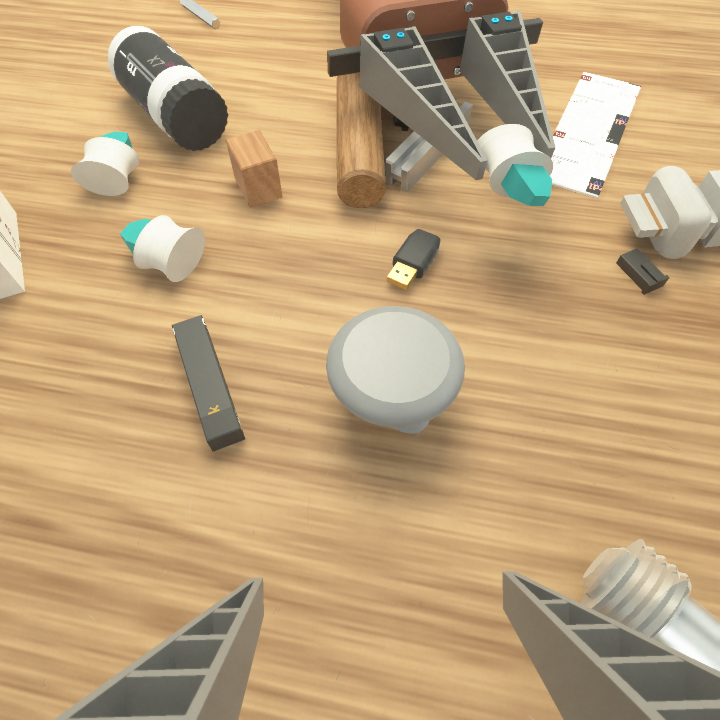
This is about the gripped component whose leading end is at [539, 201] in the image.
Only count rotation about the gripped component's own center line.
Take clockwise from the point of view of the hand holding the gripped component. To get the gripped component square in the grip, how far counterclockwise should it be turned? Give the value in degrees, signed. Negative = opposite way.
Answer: -16

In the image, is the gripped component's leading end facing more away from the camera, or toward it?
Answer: toward
